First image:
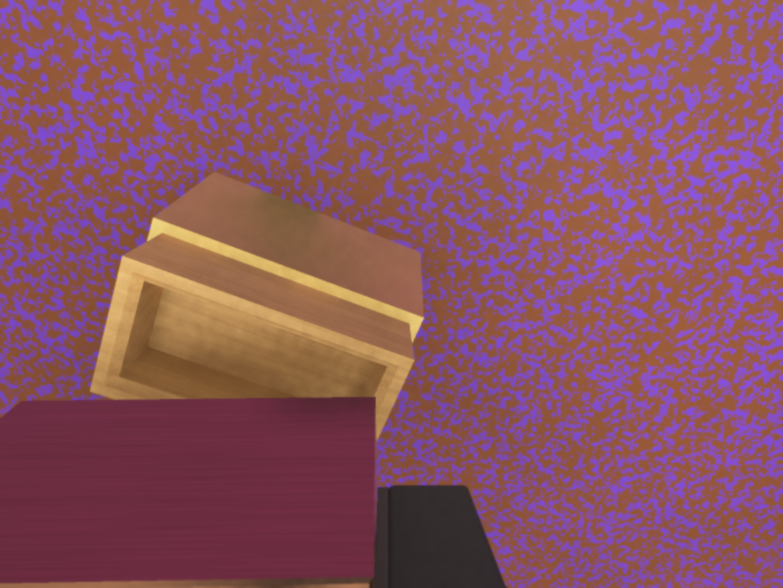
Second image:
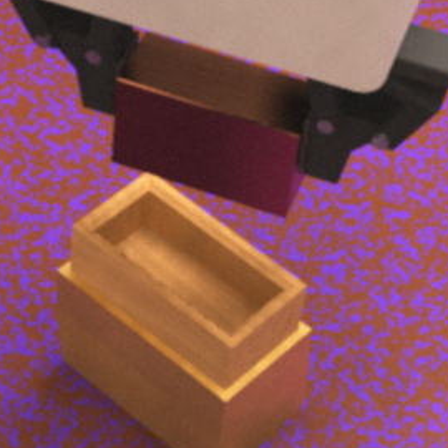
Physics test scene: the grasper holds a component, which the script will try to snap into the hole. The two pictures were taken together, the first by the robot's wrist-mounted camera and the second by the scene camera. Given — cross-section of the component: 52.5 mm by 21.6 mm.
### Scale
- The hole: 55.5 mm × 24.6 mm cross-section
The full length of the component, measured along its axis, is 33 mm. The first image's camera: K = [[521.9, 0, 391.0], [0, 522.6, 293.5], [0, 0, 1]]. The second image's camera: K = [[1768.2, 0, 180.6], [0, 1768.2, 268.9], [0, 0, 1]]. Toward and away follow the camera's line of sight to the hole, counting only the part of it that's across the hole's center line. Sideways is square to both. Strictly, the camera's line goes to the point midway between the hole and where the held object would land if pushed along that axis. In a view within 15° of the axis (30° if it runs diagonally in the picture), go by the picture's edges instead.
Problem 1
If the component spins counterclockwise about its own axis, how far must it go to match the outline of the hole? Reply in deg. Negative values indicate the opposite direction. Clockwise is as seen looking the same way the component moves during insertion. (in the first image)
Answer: -22

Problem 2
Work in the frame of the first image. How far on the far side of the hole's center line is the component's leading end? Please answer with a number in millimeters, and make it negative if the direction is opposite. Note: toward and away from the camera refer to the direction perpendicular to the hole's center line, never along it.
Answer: -5.1
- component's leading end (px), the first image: (209, 457)
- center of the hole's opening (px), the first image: (251, 375)
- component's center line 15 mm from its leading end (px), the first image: (173, 530)
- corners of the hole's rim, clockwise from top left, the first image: (139, 283), (387, 370), (348, 456), (114, 381)
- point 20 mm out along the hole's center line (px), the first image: (226, 428)
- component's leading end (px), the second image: (210, 165)
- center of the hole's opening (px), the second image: (188, 255)
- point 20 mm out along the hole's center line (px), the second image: (194, 210)
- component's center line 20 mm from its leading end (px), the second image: (216, 115)
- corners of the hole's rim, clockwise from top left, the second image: (93, 226), (149, 185), (285, 285), (230, 330)
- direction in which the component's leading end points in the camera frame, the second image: [-0.08, 0.65, 0.76]
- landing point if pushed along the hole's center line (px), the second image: (200, 246)
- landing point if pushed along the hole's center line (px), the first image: (258, 356)

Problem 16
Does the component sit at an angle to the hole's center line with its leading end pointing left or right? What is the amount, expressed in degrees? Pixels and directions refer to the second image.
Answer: 0°

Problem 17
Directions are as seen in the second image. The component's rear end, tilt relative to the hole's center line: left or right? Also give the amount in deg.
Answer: 0°
